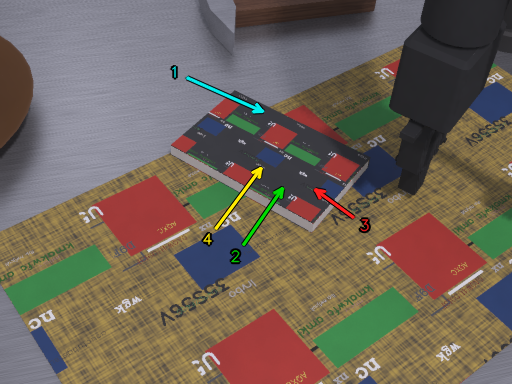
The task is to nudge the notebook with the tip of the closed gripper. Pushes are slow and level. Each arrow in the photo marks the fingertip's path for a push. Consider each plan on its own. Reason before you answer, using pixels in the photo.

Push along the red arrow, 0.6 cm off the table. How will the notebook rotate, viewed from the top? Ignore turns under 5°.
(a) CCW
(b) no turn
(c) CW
Center of mass: (270, 156)
Path: (353, 217) to (315, 190)
Looking along the push, its line passes 0.1 cm left of the center of mass.
That leaves almost no lever to turn it.
Answer: b

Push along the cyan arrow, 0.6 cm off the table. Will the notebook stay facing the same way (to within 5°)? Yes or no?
Center of mass: (270, 156)
Path: (187, 78) to (262, 111)
Looking along the push, its line passes 4.4 cm left of the center of mass.
Pushing on the left turns it clockwise.
Answer: No
